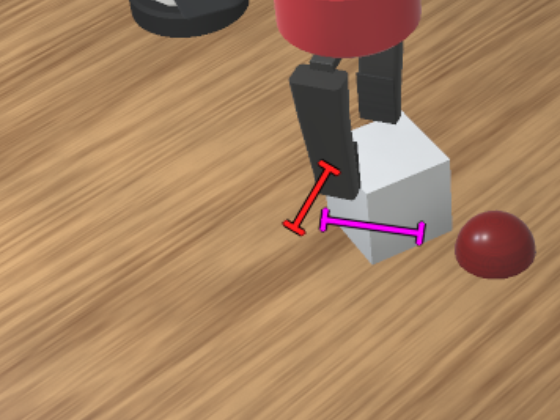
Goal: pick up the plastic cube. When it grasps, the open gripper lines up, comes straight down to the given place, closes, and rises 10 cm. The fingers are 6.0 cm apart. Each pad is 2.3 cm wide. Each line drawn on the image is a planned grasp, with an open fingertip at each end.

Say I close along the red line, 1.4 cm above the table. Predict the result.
It slips out as the fingers close.
